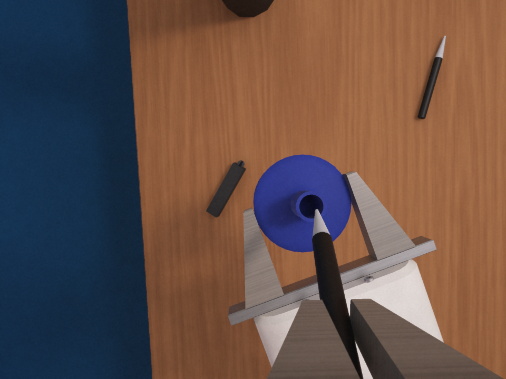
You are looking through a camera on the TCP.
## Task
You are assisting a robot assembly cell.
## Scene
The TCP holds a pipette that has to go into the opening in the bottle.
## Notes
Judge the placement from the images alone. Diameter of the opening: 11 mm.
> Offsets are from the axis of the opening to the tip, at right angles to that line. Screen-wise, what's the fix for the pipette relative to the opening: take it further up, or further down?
Take it further up on the screen.

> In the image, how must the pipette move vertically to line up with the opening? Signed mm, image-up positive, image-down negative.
+1.0 mm

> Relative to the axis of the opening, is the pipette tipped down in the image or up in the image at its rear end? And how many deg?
26° down

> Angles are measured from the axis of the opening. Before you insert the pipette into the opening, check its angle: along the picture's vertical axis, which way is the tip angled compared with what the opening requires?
Up

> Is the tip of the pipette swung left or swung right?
It's swung right.
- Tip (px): (316, 210)
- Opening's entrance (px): (311, 206)
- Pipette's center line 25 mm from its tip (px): (322, 245)
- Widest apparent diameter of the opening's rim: 24 px
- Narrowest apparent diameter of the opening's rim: 24 px
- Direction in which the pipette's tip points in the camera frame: [0.06, -0.44, 0.89]
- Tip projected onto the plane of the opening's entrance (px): (311, 208)
